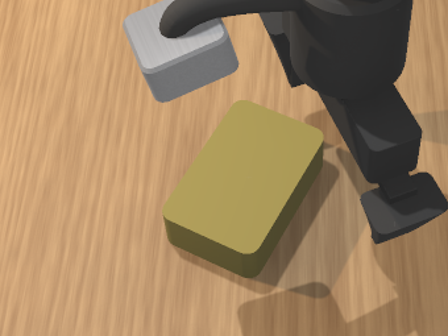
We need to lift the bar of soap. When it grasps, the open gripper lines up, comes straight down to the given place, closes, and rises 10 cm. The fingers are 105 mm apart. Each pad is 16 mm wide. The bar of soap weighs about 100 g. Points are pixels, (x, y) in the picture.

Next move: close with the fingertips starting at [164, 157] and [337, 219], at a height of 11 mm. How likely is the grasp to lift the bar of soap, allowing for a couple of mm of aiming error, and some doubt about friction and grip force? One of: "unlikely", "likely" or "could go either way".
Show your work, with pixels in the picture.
Way in: clear.
The fingers overlap it by 15 mm from their tips.
Width at the pads: 57 mm
Once gripped, the pads press on it head-on.
Weight: about 100 g
Center of mass: [246, 185], 1 mm horizontally from the middle of where it's gripped
The pads can hold that.
Answer: likely
